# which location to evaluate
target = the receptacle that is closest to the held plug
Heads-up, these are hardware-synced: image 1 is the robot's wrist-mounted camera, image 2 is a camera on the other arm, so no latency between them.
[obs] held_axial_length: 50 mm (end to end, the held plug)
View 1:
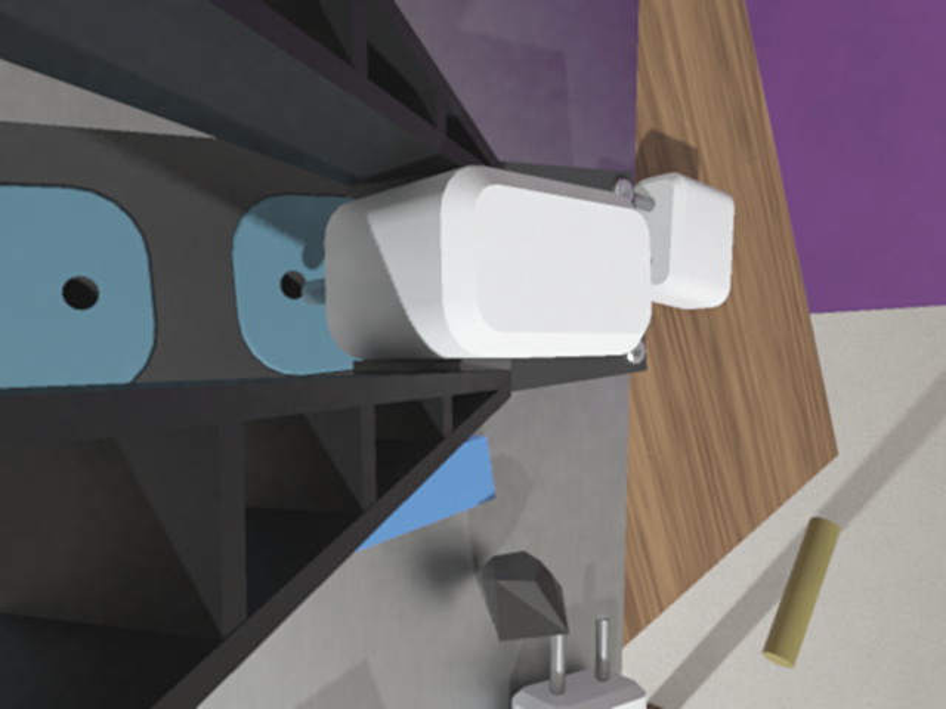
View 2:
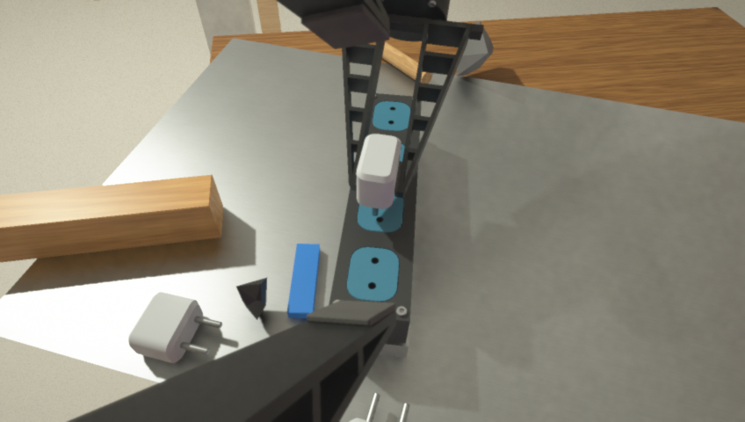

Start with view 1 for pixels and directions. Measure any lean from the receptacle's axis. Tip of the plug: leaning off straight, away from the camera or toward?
Toward
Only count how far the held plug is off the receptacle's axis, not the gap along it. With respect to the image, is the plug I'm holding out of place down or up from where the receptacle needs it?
down
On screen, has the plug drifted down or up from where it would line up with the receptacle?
Down
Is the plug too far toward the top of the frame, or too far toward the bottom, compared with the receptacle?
Too far toward the bottom
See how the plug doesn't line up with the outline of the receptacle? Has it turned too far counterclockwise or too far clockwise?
clockwise
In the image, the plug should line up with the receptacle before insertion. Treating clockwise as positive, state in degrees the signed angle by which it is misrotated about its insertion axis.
+5°
